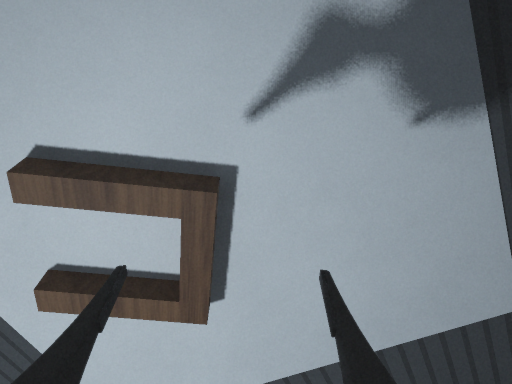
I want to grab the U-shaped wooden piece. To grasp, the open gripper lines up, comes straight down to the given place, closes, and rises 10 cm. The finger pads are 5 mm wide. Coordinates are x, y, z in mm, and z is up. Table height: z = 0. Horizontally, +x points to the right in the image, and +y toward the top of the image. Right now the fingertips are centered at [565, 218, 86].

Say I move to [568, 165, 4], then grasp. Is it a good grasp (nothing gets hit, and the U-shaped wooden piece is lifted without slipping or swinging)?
Yes

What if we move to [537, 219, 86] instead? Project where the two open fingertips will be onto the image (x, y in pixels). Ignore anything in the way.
[56, 266] and [250, 270]

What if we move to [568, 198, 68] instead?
[151, 276] and [316, 279]

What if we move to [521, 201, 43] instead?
[72, 240] and [221, 243]
